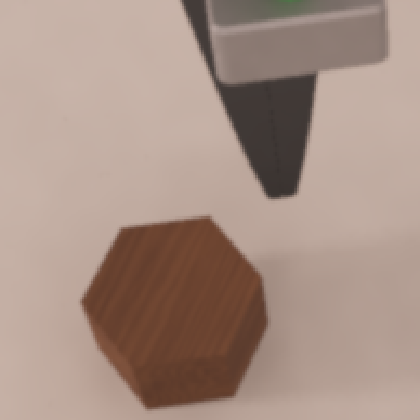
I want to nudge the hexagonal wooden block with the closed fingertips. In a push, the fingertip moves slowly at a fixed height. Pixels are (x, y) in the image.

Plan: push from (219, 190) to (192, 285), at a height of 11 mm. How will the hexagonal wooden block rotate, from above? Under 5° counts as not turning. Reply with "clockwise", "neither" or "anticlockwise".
neither

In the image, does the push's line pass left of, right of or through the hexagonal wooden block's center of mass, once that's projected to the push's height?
Through it

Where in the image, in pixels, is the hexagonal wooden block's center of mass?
(178, 313)
